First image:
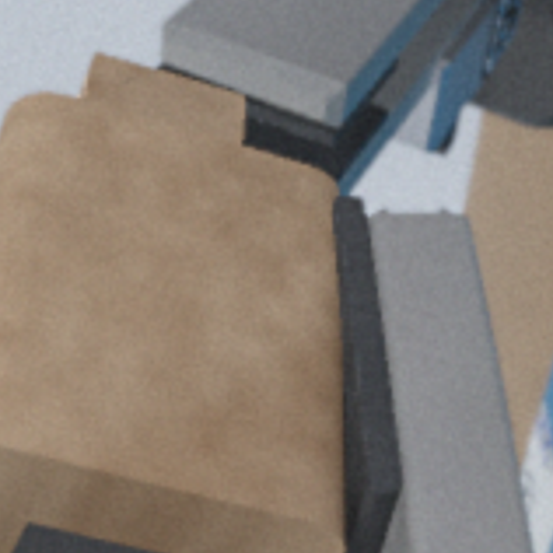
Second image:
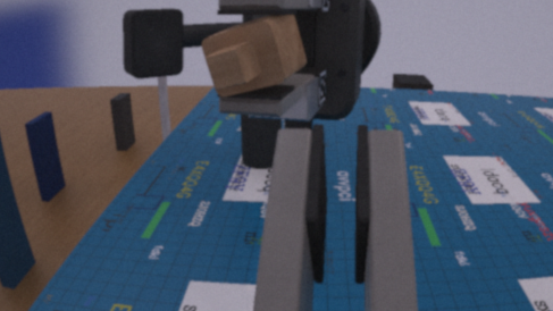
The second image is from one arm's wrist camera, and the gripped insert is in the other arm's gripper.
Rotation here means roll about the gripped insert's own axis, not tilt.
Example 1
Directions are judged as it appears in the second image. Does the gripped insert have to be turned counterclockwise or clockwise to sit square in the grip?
Clockwise
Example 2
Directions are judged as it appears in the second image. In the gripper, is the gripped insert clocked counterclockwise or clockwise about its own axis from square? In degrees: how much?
16° counterclockwise
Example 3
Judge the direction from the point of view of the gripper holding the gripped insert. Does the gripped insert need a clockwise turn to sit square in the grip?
No
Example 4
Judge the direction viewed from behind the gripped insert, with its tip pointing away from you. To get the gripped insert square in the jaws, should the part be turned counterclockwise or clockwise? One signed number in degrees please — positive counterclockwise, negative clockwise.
+16
